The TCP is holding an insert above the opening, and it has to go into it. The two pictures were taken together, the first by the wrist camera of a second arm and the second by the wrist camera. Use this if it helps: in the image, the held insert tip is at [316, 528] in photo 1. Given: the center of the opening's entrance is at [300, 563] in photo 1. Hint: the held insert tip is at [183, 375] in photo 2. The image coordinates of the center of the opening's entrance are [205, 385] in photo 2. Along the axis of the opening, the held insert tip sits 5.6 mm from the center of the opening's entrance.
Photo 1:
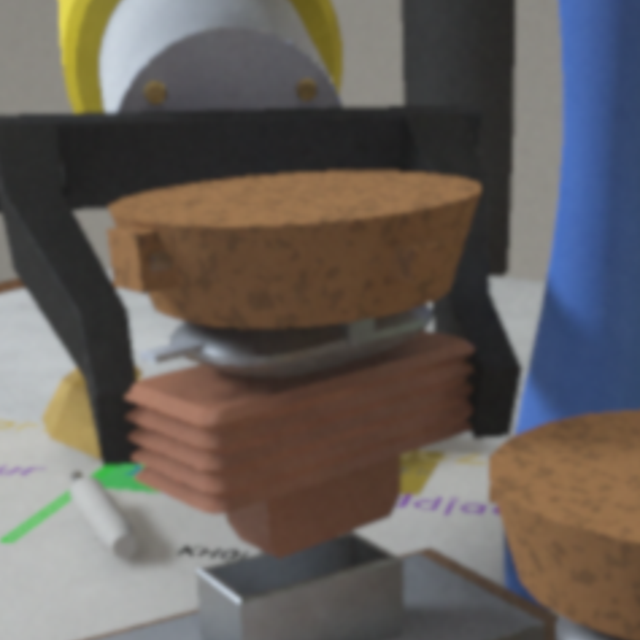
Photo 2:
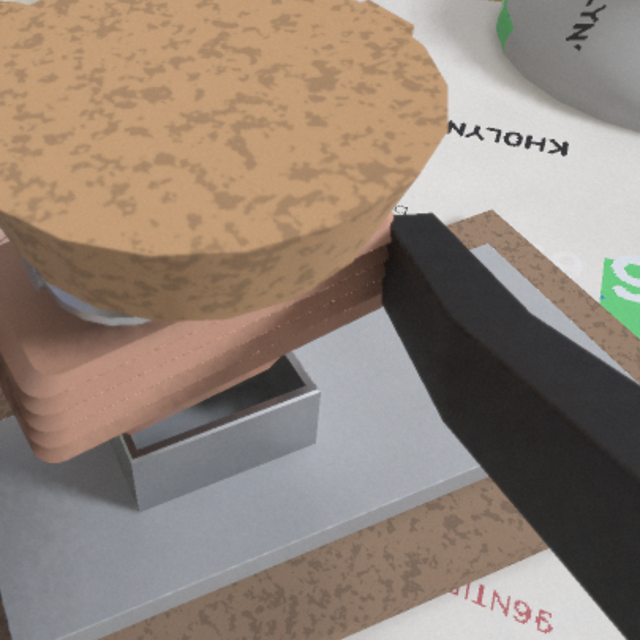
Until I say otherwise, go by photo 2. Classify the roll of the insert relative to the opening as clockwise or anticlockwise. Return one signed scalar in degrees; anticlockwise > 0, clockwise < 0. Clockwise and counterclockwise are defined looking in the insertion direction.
7
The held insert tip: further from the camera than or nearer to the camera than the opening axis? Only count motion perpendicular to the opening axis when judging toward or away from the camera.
nearer
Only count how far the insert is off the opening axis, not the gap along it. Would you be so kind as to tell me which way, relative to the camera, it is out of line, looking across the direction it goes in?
Toward the camera
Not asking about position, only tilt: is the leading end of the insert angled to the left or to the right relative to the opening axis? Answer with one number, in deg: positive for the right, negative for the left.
-2
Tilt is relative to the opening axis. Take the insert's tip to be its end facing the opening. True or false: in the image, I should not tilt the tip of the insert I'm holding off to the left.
True
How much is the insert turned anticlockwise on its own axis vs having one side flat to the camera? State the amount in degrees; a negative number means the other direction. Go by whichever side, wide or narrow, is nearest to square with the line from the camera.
31
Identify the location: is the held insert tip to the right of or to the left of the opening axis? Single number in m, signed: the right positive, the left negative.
-0.0034
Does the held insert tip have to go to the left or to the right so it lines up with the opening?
right
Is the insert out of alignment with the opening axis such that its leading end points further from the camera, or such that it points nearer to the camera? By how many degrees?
nearer, 1°
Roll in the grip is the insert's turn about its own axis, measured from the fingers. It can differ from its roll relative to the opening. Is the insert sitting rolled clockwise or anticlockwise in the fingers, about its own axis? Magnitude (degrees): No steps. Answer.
anticlockwise, 28°
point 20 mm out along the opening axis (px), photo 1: [297, 455]
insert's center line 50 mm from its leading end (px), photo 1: [297, 239]
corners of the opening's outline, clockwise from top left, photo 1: [208, 569], [350, 534], [390, 557], [244, 595]
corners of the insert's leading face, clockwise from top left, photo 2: [98, 382], [230, 321], [269, 368], [131, 435]
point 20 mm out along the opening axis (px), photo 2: [201, 306]
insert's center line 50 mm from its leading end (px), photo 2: [182, 124]
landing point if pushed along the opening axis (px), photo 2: [185, 395]
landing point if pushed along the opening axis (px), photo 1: [317, 557]
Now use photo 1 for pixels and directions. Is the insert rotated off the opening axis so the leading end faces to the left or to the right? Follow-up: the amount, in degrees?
right, 2°
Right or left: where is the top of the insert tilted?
left
